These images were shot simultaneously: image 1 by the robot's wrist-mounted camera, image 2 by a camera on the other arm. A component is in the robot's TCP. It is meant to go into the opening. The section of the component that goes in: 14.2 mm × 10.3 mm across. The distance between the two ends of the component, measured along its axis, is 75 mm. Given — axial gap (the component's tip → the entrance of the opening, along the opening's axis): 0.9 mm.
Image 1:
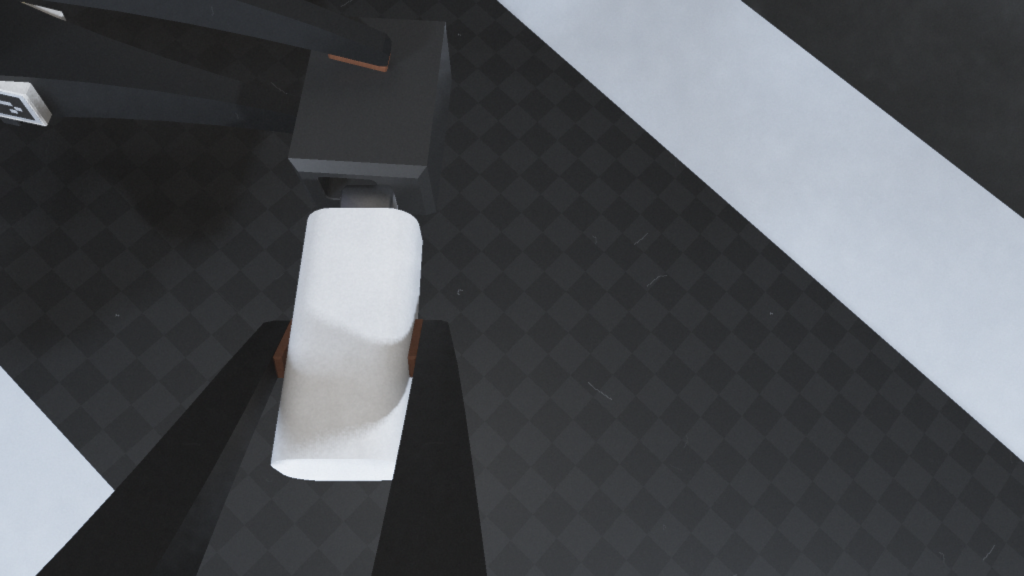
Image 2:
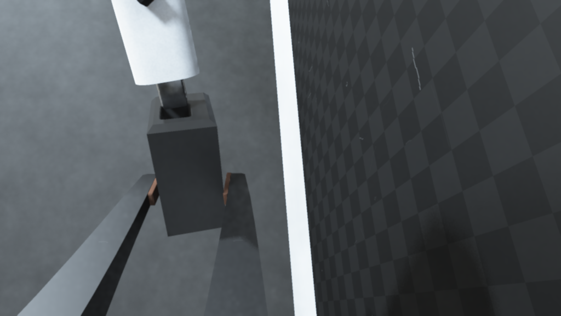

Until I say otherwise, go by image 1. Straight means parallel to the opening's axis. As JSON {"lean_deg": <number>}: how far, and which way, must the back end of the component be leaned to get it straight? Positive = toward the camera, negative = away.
{"lean_deg": -5.8}

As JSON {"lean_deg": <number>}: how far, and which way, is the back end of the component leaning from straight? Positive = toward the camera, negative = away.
{"lean_deg": 5.8}

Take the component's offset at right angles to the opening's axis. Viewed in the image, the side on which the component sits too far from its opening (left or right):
Right

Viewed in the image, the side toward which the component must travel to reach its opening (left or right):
Left

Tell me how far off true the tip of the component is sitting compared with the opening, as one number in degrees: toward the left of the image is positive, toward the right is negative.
2.5°
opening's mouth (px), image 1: [350, 189]
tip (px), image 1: [370, 194]
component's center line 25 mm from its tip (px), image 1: [362, 274]
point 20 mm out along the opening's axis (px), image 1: [338, 255]
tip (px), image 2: [175, 103]
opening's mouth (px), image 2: [175, 110]
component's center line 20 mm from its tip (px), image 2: [163, 54]
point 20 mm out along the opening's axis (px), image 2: [167, 60]
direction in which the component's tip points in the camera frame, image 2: [0.12, 0.89, 0.44]
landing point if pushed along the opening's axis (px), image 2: [176, 105]
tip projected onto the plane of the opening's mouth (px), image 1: [371, 191]
